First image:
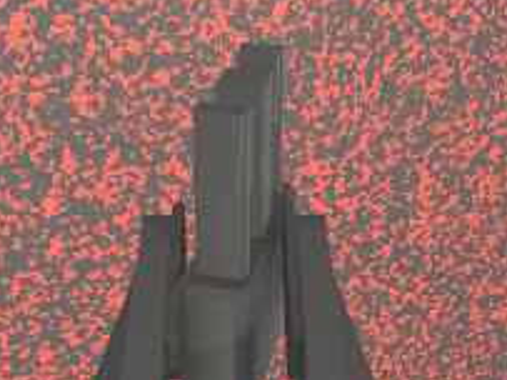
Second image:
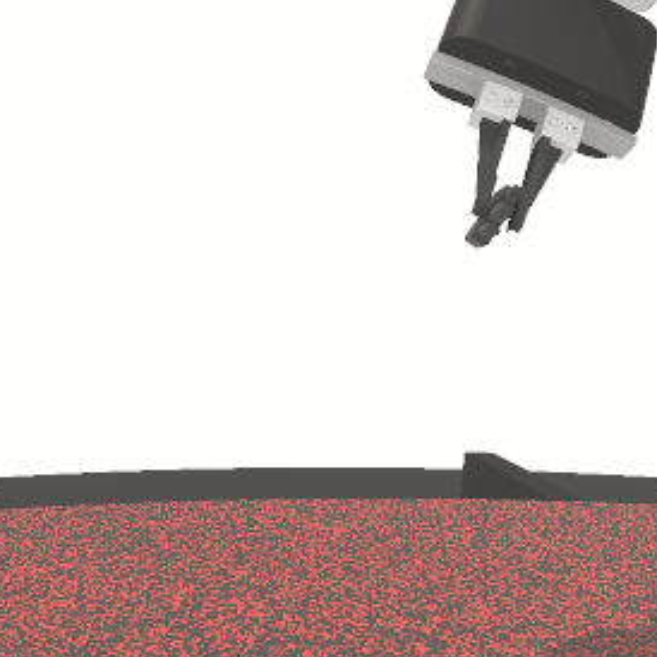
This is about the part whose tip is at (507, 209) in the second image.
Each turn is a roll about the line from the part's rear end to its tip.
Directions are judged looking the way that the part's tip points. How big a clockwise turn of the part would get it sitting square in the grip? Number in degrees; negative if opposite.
13
